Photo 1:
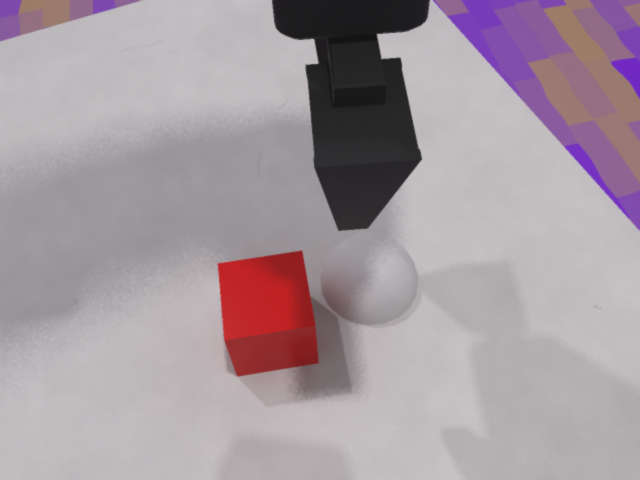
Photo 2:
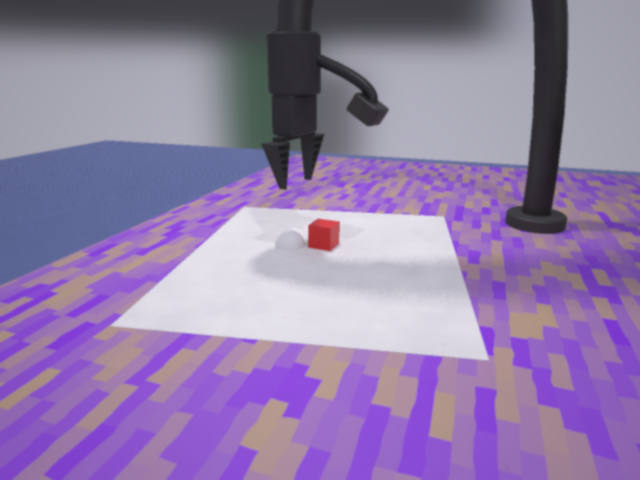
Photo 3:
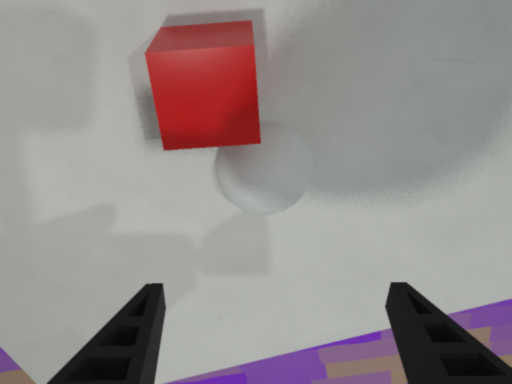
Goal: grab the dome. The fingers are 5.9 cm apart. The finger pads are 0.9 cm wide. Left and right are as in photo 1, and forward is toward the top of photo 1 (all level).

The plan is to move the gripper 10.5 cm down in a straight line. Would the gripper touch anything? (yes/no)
yes
